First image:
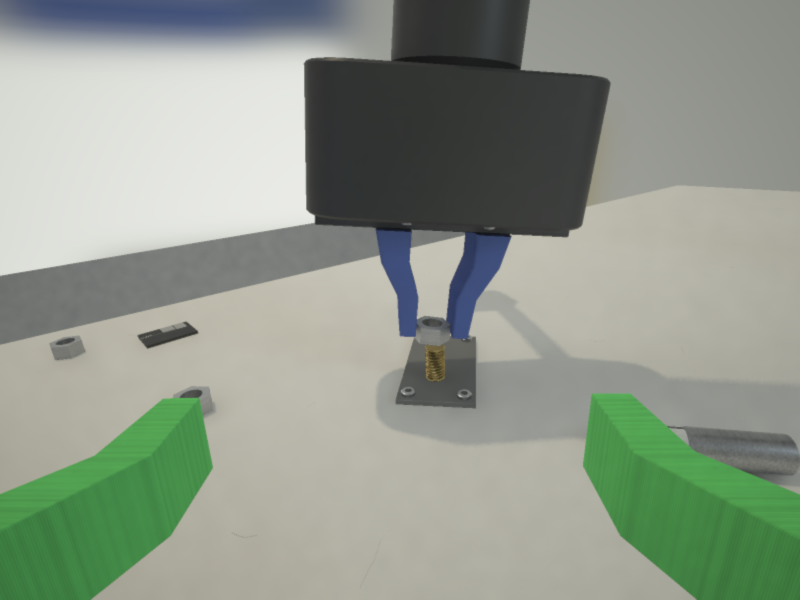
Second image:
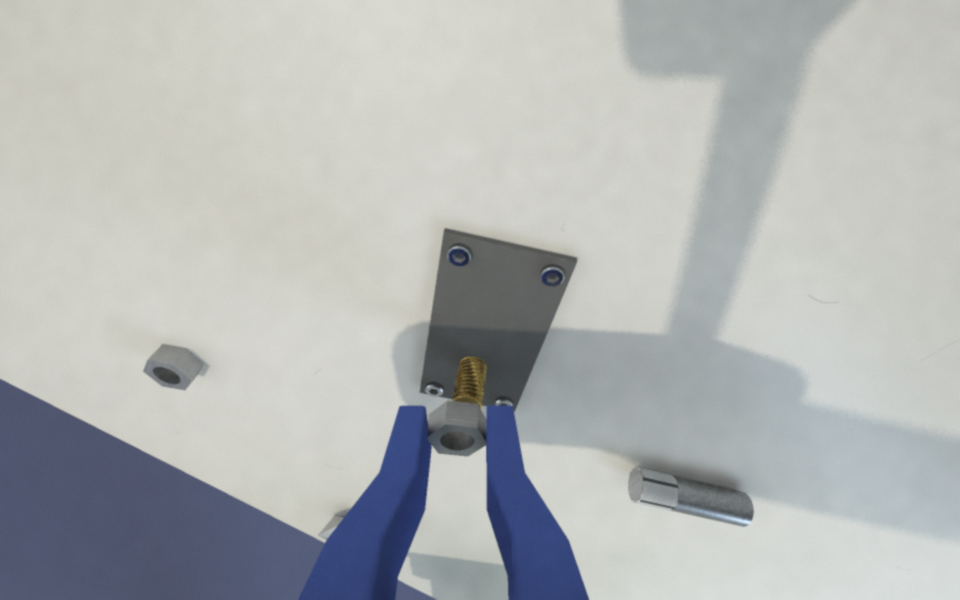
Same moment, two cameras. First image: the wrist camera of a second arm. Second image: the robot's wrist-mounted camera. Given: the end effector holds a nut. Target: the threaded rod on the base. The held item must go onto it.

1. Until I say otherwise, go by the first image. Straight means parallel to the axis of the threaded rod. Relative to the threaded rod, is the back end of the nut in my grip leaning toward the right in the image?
Yes
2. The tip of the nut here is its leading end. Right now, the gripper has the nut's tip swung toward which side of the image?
Left
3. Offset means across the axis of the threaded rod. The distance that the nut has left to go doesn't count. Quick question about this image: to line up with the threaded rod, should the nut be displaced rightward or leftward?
It should be displaced rightward.
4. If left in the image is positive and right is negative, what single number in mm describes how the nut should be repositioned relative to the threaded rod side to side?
-1.9 mm
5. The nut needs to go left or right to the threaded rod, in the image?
Right
